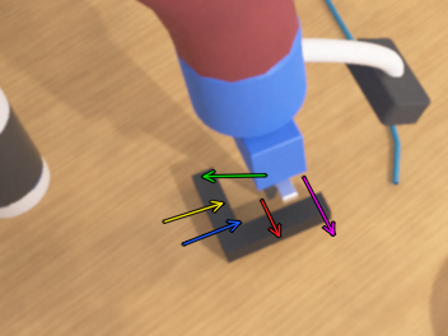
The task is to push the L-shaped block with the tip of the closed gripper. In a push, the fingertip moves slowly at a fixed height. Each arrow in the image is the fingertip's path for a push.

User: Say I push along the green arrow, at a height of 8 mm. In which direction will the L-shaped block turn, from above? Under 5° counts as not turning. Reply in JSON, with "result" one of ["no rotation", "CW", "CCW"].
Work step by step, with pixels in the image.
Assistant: The push goes from (265, 175) to (203, 176).
In the image, it goes mostly left.
The center of mass is at (251, 218).
The push's line passes above the center of mass.
Pushing left, above the center of mass, turns it counterclockwise.
Answer: {"result": "CCW"}
